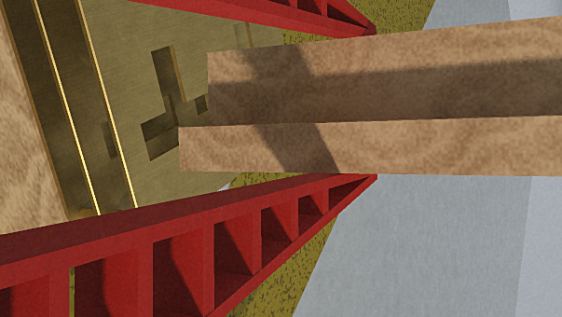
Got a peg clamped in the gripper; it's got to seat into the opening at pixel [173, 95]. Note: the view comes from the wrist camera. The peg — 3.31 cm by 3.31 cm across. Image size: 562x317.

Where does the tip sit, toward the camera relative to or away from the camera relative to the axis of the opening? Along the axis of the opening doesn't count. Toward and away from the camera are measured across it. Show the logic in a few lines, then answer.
Tip at x=216, y=109, opening at x=173, y=95
Gap along the axis ≈ 31.3 mm
Pushed straight in, it lands at x=138, y=110
Its miss has a component of 35.9 px toward the camera
Scale that way ≈ 2.26 px/mm
Offset = 35.9 / 2.26 = 15.9 mm
Answer: Toward

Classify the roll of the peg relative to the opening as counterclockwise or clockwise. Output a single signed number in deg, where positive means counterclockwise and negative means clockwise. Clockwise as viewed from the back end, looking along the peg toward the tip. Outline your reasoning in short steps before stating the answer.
Across its tip, its midline runs from x=215, y=58 to x=218, y=160
Matched to the opening, that would run from x=204, y=59 to x=228, y=156
So it's rolled about 18° clockwise
Answer: -18

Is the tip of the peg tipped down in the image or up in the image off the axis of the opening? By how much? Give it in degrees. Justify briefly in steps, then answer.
Tip at x=216, y=109
50 mm back along its center line: x=365, y=102
If it were straight, that would be at x=369, y=106
The difference has a component of 4.5 px up in the image
At about 3.8 px/mm, that's 4.5 / 3.8 = 1.2 mm
Its back end leans asin(1.2 / 50) = 1° that way, so its tip points down in the image
Answer: Down, 1°

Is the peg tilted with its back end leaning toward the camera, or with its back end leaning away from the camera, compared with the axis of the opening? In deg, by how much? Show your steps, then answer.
Tip at x=216, y=109
50 mm back along its center line: x=365, y=102
If it were straight, that would be at x=369, y=106
The difference has a component of 3.8 px toward the camera
At about 1.55 px/mm, that's 3.8 / 1.55 = 2.5 mm
Its back end leans asin(2.5 / 50) = 3° that way, so its tip points away from the camera
Answer: Toward, 3°
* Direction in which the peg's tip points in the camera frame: [-0.90, 0.05, 0.43]
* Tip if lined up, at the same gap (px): x=248, y=93
